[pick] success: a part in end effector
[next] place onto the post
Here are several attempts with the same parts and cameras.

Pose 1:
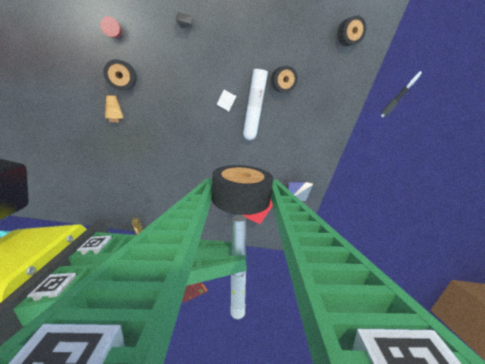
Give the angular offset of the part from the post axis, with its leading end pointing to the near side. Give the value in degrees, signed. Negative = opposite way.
-3
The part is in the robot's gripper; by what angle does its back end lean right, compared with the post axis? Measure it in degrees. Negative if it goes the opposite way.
4
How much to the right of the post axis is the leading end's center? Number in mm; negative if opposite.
0.9
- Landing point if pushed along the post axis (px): (240, 217)
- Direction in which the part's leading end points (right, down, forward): [-0.08, 0.92, 0.38]

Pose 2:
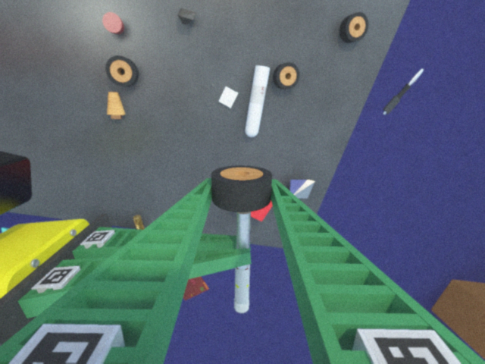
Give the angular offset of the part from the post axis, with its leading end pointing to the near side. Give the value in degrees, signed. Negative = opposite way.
1
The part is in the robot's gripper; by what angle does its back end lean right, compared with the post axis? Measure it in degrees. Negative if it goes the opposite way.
0
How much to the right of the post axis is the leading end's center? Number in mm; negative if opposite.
-1.5
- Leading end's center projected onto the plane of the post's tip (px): (241, 210)
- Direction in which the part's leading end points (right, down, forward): [-0.01, 0.95, 0.32]

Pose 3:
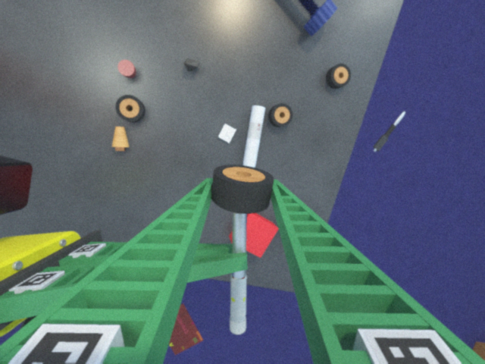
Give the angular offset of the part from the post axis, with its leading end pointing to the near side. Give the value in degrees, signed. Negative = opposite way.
-13
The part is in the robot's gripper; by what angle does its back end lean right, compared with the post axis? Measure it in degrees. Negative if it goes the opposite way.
7
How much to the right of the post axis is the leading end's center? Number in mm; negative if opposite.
0.1
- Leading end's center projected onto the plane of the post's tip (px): (240, 212)
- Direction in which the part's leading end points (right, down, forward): [-0.13, 0.93, 0.35]
